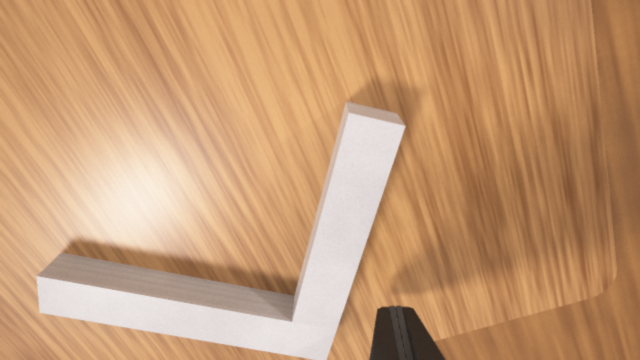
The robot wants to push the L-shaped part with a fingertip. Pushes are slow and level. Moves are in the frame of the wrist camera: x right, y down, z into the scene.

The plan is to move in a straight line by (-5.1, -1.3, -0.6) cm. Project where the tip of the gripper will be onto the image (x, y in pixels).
(255, 281)

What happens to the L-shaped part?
It slides along with almost no turn.
